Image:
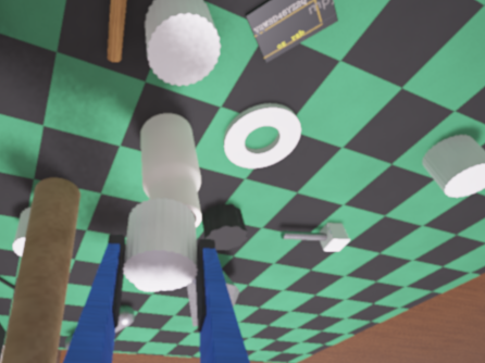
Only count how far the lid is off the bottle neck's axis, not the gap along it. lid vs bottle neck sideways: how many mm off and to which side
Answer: 5.9 mm, left

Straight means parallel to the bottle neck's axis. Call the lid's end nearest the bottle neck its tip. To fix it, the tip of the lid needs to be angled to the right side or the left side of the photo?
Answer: It needs to be angled to the left side.

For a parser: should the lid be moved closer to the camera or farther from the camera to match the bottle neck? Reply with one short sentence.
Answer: It should be moved farther from the camera.

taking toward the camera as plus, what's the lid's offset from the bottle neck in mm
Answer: +6.9 mm

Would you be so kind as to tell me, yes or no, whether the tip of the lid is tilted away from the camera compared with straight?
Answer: Yes

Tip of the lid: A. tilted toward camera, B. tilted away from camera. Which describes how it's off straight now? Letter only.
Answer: B
